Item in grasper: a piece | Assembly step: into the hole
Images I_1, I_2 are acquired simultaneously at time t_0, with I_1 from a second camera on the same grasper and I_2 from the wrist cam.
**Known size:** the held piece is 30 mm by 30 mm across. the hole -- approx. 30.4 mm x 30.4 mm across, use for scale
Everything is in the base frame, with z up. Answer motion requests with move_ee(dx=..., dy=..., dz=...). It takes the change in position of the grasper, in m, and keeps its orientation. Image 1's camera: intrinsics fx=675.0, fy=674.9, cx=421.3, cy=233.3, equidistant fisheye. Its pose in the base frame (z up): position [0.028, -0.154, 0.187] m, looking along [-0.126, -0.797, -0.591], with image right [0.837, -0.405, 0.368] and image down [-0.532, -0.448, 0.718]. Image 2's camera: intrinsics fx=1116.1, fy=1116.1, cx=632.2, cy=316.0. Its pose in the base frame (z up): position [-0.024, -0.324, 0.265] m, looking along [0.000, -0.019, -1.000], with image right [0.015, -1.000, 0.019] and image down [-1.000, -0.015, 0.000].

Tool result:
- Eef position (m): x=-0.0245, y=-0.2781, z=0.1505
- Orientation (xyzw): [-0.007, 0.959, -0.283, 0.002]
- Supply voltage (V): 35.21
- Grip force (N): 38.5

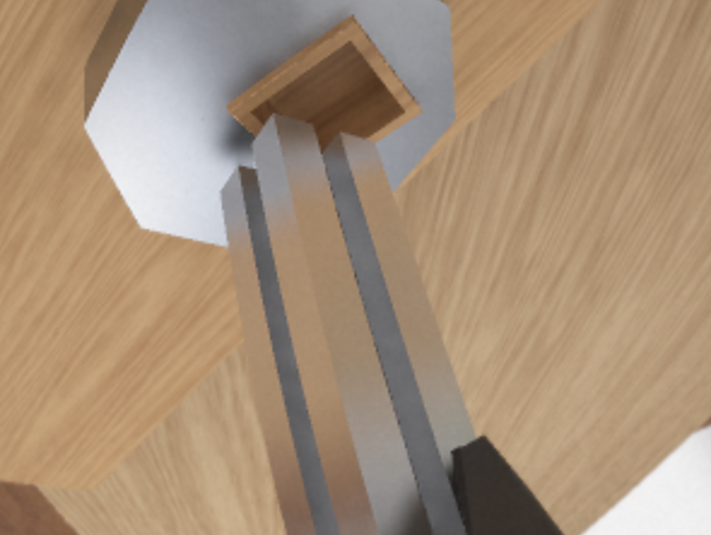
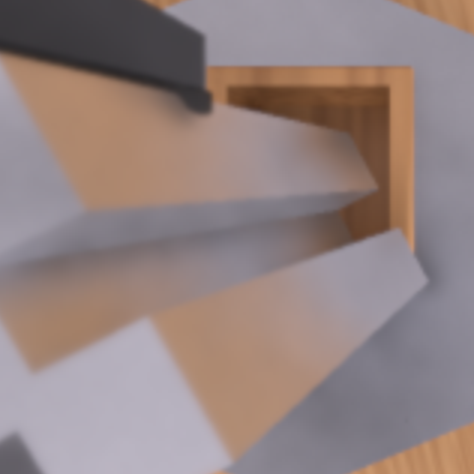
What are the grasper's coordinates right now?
x=-0.0245, y=-0.2781, z=0.1505
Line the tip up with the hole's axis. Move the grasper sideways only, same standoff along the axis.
move_ee(dx=0.0151, dy=0.0032, dz=0.0000)
